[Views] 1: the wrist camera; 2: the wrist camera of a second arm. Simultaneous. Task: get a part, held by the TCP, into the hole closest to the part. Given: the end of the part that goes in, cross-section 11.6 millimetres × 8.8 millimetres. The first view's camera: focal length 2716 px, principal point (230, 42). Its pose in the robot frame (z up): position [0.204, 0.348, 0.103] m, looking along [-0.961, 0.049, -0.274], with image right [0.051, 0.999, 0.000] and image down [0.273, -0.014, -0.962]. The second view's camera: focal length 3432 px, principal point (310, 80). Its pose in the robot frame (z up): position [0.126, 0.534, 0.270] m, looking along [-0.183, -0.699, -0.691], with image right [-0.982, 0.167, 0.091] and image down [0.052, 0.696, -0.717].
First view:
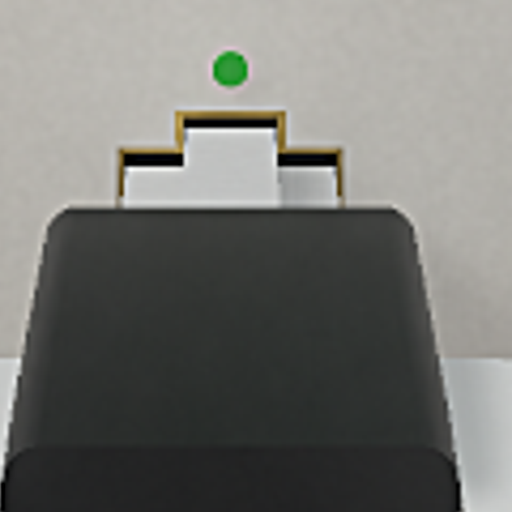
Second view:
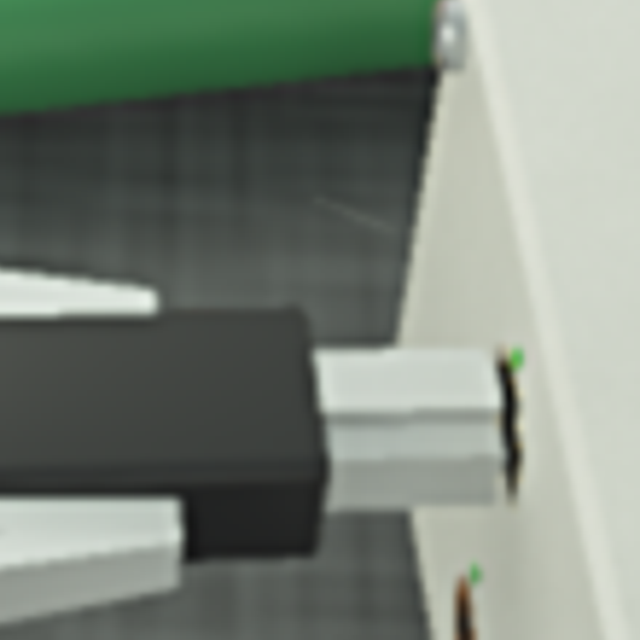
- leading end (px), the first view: (230, 220)
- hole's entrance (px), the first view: (230, 212)
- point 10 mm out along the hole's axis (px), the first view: (230, 275)
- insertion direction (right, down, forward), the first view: [0.00, -0.27, 0.96]
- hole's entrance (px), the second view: (506, 425)
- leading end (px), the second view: (490, 425)
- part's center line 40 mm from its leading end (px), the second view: (12, 440)
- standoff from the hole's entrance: 0.14 cm
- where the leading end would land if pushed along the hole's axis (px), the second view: (506, 425)
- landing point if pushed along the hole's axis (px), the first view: (230, 212)
